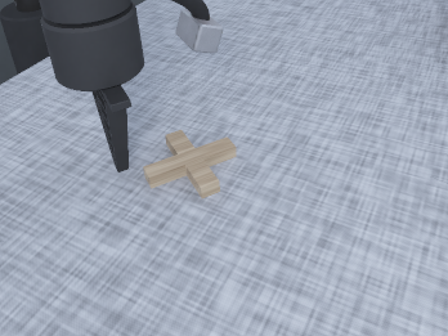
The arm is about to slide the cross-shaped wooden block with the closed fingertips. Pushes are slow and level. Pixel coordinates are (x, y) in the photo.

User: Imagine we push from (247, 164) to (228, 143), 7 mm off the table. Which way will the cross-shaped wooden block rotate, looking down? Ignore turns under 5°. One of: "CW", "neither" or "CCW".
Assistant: CCW
